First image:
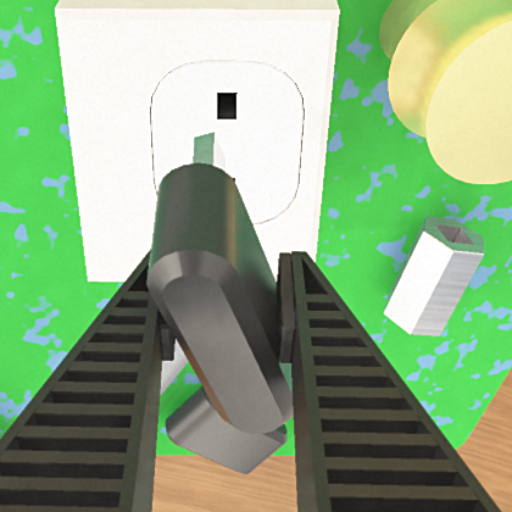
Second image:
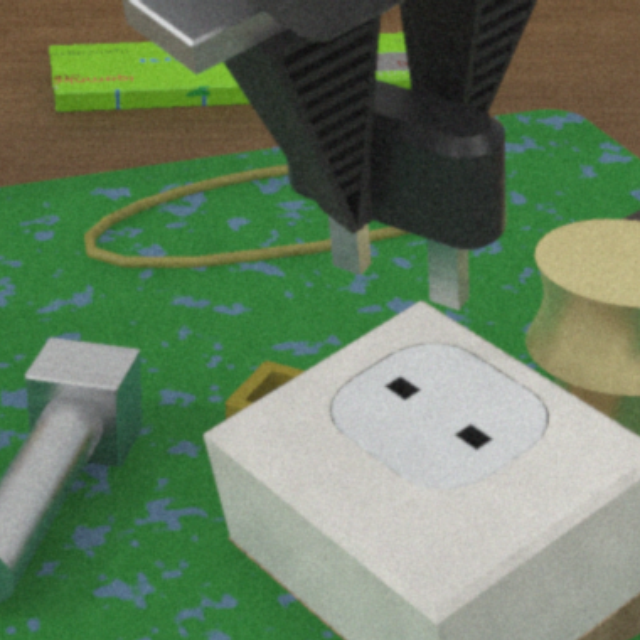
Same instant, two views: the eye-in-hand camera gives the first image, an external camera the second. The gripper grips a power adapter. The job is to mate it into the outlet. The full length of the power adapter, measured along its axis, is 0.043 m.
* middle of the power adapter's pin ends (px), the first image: (228, 189)
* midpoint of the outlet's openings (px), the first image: (226, 148)
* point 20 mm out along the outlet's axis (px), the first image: (225, 195)
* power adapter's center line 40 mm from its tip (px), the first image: (227, 347)
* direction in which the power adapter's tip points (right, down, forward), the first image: [0.02, -0.66, 0.75]
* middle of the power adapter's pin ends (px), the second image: (400, 283)
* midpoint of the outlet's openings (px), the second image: (437, 412)
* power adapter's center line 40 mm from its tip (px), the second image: (389, 113)
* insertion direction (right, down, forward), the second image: [0.15, 0.75, 0.64]
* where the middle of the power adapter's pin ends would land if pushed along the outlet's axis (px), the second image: (416, 395)
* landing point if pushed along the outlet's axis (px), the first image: (229, 121)

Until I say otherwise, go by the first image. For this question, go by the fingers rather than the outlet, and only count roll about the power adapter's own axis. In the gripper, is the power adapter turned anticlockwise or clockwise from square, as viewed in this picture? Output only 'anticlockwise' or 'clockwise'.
anticlockwise

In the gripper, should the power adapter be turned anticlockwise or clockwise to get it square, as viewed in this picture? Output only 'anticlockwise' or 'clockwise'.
clockwise

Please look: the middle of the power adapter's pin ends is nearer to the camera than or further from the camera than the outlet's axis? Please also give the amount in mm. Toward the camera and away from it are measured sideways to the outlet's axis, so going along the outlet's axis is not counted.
nearer, 7.1 mm

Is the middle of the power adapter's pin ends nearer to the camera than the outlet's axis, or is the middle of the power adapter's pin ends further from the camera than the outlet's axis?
nearer

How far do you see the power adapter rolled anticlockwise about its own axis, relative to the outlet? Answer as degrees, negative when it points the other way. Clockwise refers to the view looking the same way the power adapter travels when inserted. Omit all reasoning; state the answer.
+19

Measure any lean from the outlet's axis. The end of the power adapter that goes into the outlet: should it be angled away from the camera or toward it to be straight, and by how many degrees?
Away from the camera, 6°

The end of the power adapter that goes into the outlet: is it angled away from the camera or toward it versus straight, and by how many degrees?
Toward the camera, 6°
